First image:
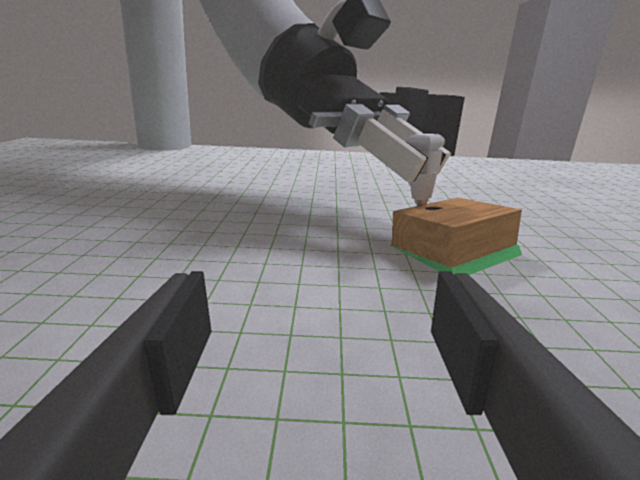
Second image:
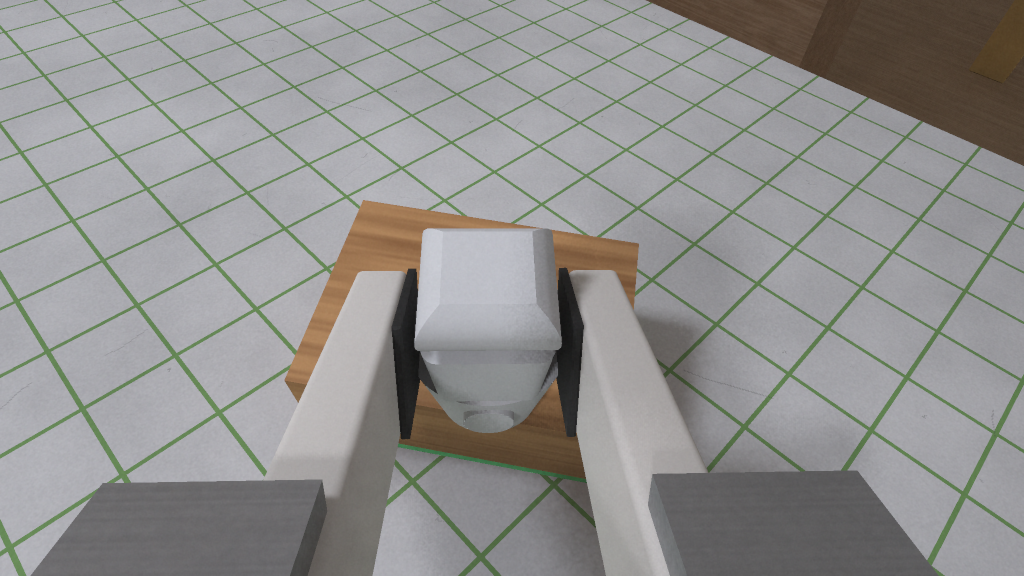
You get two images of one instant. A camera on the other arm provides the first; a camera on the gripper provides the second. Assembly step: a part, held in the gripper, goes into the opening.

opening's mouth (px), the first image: (434, 208)
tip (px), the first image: (421, 205)
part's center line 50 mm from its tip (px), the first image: (425, 135)
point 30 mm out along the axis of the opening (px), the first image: (437, 166)
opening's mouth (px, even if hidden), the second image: (501, 361)
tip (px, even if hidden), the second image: (488, 413)
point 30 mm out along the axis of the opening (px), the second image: (504, 282)
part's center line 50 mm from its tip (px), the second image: (488, 269)
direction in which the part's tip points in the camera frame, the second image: [-0.03, 0.57, 0.82]
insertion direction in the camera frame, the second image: [-0.03, 0.57, 0.82]
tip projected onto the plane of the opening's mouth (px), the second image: (488, 413)
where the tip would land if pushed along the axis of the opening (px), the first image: (421, 205)
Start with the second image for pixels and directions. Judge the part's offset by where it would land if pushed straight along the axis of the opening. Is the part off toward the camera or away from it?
toward
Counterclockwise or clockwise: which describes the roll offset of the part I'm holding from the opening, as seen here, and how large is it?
Counterclockwise, 12°.
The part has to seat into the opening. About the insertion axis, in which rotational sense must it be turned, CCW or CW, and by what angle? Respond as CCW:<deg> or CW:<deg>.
CW:12
